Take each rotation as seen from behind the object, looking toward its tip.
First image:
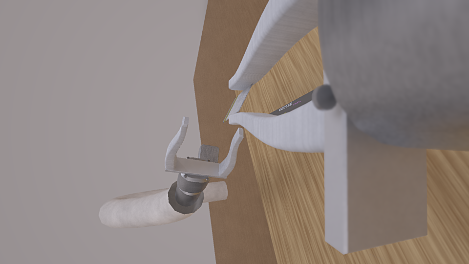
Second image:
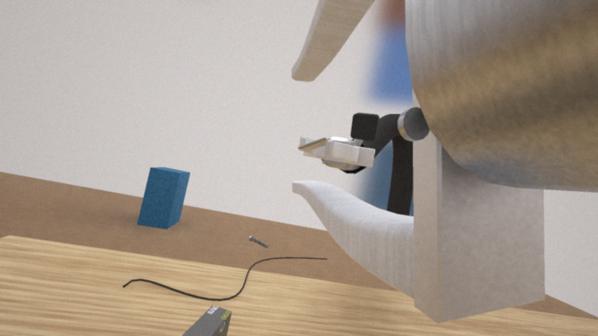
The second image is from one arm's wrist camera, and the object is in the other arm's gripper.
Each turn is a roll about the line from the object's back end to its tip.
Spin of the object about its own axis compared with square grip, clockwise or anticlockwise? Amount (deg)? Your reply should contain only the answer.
29 degrees clockwise
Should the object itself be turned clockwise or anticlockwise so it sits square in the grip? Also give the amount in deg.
29 degrees anticlockwise
